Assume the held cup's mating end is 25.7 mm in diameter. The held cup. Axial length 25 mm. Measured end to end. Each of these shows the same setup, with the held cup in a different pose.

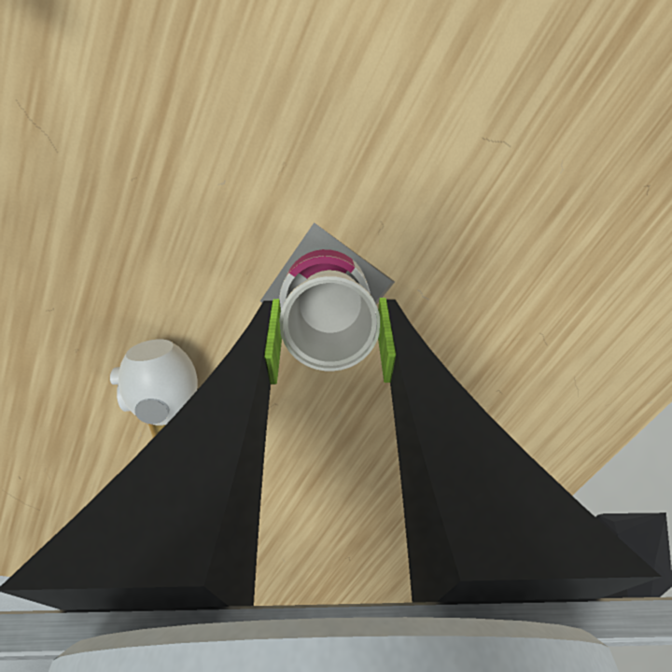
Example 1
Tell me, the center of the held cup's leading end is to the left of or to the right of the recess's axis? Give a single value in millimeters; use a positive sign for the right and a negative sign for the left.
+2.0
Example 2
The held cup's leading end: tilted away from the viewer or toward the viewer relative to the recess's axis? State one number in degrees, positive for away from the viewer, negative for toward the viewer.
0
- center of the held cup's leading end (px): [330, 303]
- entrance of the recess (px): [325, 302]
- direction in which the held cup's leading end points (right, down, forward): [-0.01, -0.38, 0.93]
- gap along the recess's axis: 6.0 mm

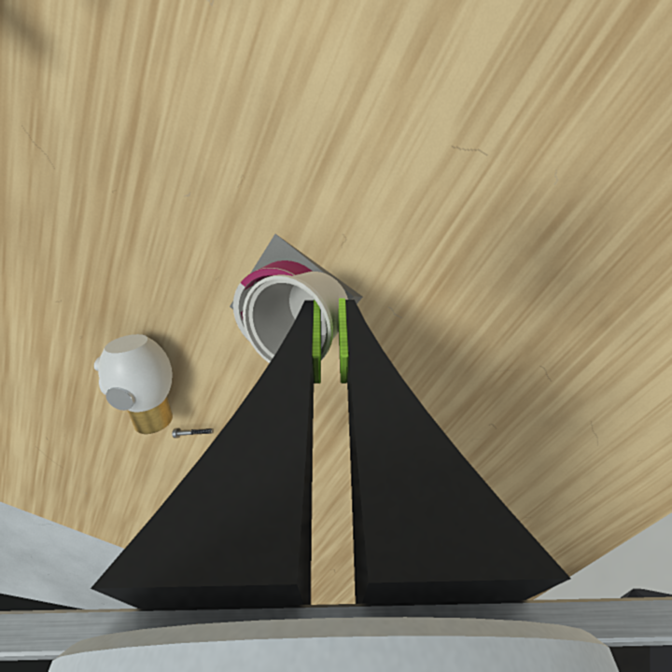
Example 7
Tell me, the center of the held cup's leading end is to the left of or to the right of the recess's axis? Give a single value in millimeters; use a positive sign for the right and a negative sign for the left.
+18.9
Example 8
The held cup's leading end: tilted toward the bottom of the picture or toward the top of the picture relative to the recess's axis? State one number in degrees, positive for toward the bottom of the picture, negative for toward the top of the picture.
0
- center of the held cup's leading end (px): [317, 304]
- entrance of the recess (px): [274, 313]
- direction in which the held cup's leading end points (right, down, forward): [0.39, -0.35, 0.85]
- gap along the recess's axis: 2.4 mm

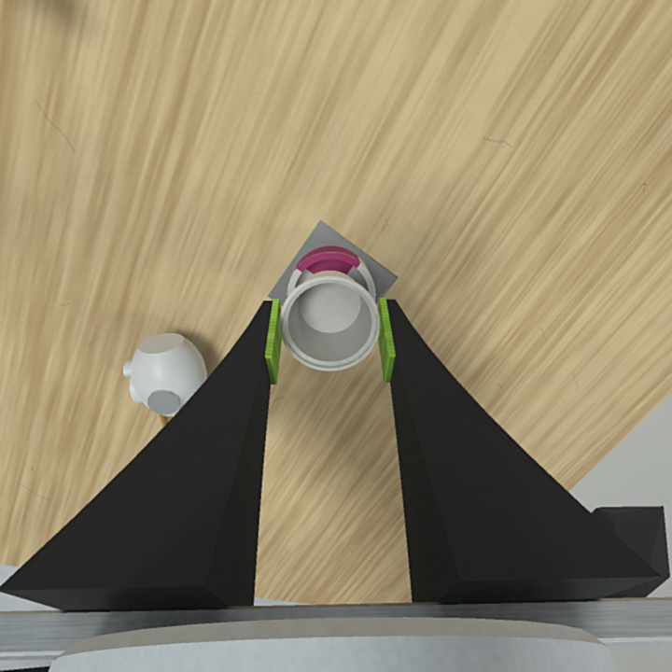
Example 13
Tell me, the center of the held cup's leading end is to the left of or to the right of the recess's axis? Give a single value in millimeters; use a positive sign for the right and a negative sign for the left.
-0.7
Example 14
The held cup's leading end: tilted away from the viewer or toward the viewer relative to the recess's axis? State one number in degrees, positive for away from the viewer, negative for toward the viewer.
0
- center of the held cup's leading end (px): [329, 303]
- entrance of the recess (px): [331, 297]
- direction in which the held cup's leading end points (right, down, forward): [-0.02, -0.38, 0.93]
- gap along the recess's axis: 11.5 mm

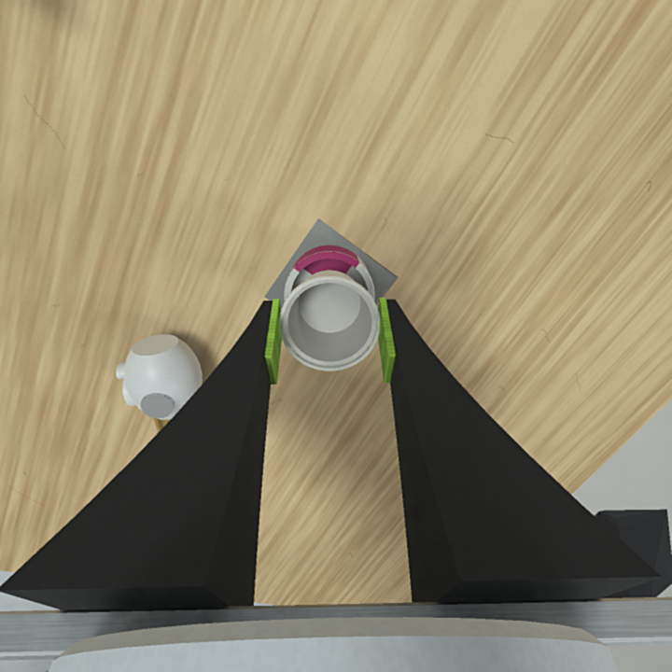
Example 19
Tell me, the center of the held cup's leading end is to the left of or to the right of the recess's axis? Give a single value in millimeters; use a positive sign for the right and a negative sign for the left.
0.0
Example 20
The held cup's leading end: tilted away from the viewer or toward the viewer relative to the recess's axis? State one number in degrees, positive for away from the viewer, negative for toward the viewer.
0
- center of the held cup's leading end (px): [329, 303]
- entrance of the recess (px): [329, 297]
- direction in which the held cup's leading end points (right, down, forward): [-0.02, -0.38, 0.92]
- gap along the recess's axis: 7.7 mm

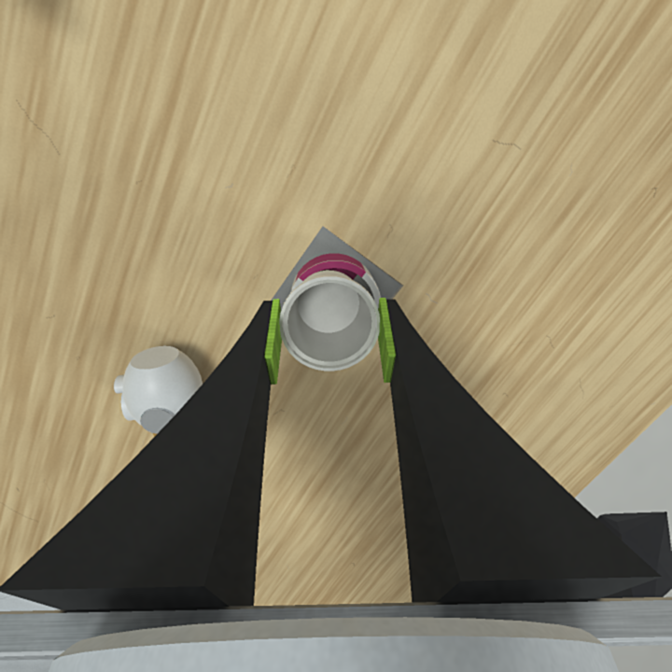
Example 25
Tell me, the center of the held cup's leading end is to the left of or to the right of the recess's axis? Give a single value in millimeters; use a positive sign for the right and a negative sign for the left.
-2.5
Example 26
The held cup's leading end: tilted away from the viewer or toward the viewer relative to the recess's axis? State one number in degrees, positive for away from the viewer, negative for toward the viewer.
0
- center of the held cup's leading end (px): [328, 303]
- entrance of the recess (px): [335, 307]
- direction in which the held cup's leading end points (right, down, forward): [-0.04, -0.38, 0.92]
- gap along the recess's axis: 2.5 mm

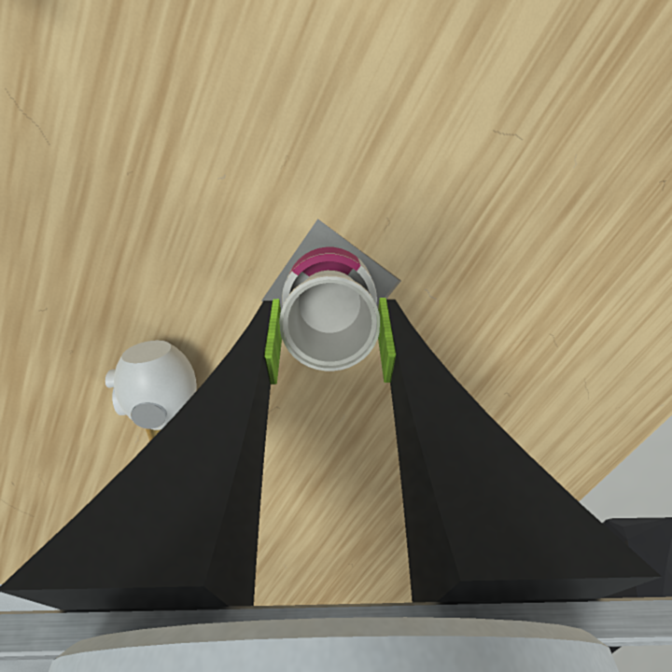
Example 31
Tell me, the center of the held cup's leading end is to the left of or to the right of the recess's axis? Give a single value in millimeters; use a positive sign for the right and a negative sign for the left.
0.0
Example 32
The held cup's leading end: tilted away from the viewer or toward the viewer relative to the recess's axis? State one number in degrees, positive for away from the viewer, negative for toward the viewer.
0
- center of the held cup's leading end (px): [329, 303]
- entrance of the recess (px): [329, 302]
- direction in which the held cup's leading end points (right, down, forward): [-0.02, -0.38, 0.93]
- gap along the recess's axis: 0.2 mm

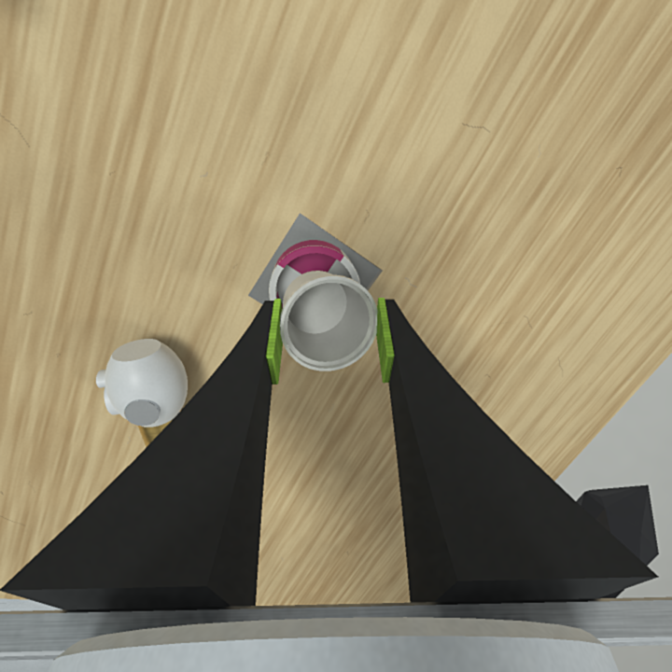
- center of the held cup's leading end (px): [316, 303]
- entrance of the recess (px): [315, 292]
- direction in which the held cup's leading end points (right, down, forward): [-0.24, -0.37, 0.90]
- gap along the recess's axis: 7.0 mm

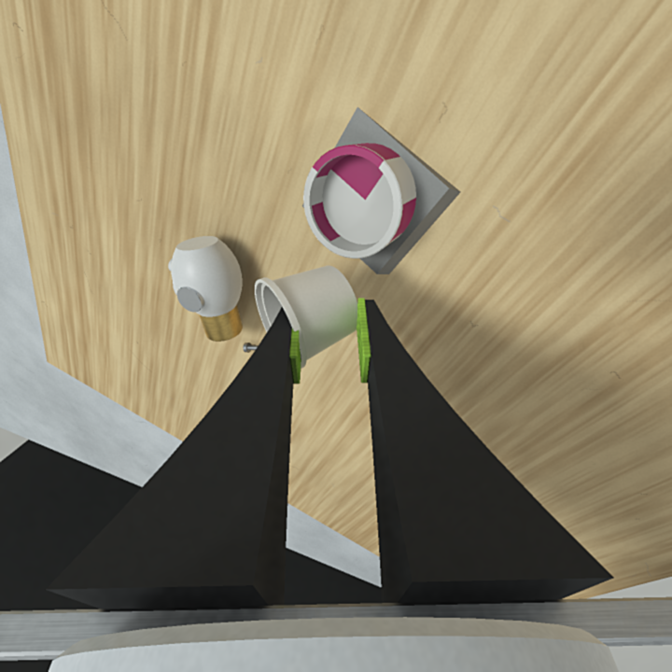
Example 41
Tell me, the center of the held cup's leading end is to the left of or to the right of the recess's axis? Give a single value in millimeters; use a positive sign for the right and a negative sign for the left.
+1.0
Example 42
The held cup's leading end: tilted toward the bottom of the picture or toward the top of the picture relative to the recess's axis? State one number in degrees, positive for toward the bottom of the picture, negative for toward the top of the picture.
-8
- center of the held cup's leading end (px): [338, 299]
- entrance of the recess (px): [349, 205]
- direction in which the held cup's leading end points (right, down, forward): [0.83, -0.39, 0.39]
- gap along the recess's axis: 10.1 mm
